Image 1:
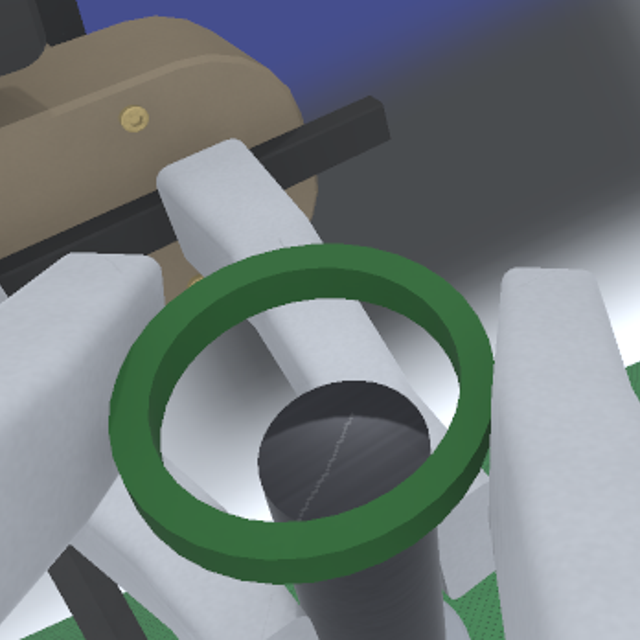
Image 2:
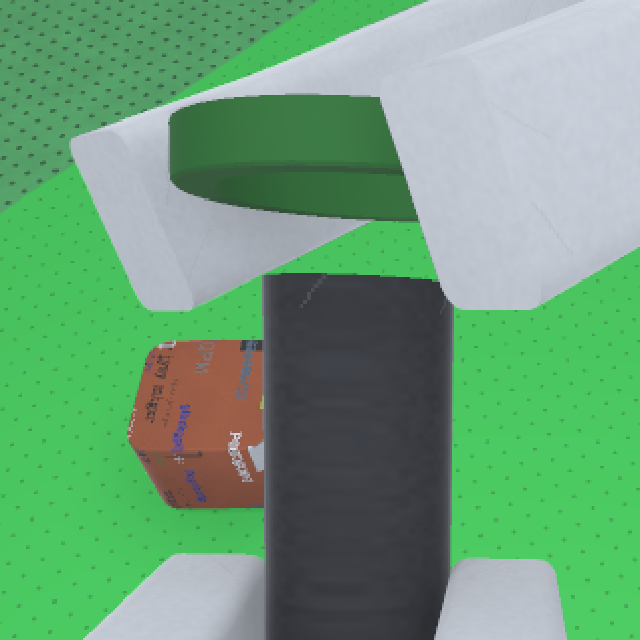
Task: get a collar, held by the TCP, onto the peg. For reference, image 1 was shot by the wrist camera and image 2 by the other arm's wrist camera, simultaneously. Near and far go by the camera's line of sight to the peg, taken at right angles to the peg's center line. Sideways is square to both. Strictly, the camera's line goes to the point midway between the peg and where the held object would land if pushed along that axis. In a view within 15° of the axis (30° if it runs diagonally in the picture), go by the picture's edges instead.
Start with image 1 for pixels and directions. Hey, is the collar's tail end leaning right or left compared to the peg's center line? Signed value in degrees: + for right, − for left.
0
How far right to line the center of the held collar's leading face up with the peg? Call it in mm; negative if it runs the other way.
+2.0
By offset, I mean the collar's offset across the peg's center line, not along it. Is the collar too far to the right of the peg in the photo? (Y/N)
N
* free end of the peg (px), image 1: [345, 450]
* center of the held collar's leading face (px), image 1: [315, 412]
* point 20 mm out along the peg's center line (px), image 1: [321, 328]
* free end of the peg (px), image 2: [360, 280]
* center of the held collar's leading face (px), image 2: [376, 198]
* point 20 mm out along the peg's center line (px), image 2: [360, 46]
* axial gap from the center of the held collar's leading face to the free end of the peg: 7.1 mm
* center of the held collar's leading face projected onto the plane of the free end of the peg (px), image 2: [376, 280]
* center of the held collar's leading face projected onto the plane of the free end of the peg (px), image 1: [324, 451]
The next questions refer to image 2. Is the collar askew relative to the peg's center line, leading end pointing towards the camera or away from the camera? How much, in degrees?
0 degrees
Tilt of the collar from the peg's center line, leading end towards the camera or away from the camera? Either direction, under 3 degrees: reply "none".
none
